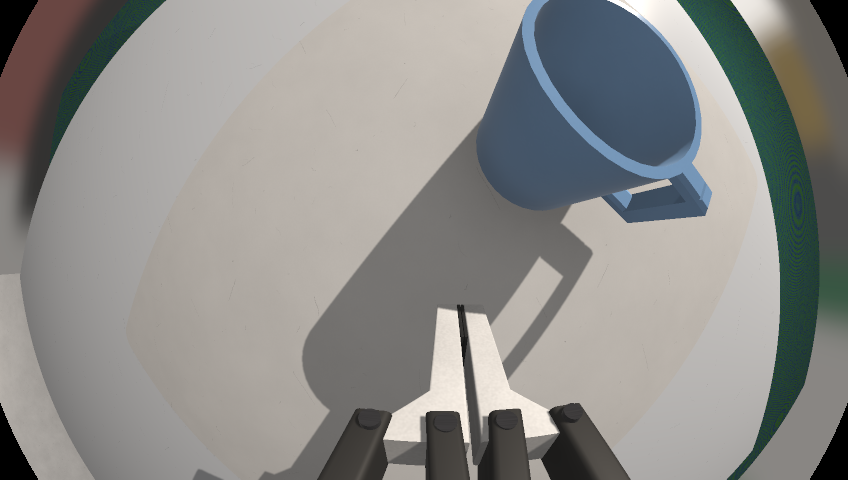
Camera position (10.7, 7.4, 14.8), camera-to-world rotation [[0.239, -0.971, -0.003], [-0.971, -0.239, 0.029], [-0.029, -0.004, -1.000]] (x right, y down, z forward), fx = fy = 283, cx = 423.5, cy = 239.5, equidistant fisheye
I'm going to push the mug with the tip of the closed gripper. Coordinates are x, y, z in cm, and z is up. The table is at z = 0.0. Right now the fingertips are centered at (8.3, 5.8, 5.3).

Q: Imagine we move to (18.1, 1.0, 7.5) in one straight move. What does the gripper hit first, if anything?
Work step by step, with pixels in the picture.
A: Path of the gripper's tip: (458, 319) to (646, 88)
Height above the table: 5.3 cm to 7.5 cm
After 5.3 cm, a finger hits the mug at (586, 184).
Answer: The mug
